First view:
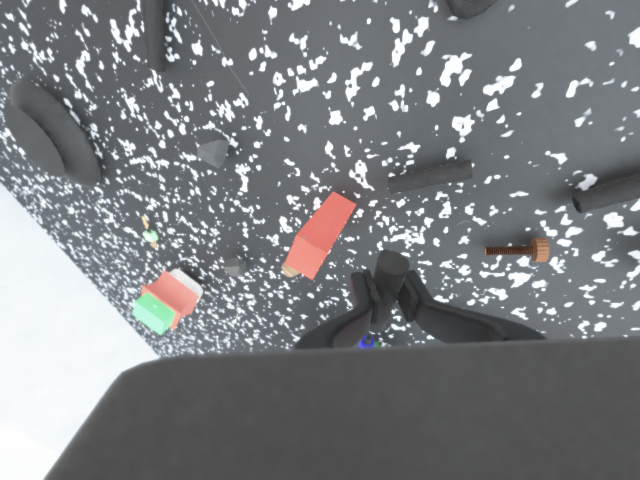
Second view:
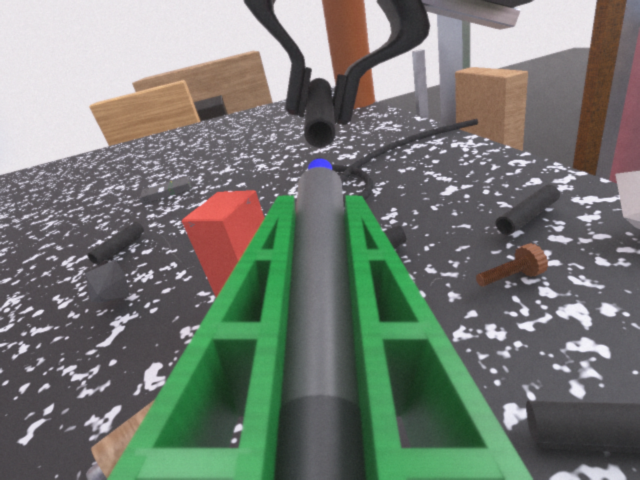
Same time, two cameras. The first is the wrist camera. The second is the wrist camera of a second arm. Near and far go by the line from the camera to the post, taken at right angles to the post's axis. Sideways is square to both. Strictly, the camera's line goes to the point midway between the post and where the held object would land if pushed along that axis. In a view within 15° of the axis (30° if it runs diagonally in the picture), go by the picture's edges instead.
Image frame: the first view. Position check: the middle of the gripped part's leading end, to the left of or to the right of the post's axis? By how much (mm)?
0.0 mm
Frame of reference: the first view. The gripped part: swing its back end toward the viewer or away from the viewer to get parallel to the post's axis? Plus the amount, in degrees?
toward, 1.4°
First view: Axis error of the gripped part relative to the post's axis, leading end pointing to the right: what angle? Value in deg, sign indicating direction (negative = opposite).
0.8
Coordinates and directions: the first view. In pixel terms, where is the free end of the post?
(368, 337)
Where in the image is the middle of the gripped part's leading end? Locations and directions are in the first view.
(374, 322)
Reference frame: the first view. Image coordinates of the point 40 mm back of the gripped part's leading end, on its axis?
(390, 270)
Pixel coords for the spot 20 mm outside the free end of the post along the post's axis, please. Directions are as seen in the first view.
(374, 320)
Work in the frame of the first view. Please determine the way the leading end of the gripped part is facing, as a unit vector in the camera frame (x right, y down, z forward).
[0.02, 0.70, 0.72]
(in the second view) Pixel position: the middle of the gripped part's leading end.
(319, 133)
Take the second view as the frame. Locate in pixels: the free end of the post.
(320, 160)
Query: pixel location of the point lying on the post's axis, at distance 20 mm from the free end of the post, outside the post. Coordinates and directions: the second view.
(320, 131)
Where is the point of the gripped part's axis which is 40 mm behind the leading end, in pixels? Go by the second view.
(319, 94)
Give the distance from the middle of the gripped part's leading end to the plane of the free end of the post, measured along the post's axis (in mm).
18.4 mm
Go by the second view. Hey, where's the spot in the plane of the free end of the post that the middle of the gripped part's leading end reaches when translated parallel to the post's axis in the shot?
(319, 160)
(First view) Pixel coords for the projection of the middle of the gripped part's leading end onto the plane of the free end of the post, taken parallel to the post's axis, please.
(368, 337)
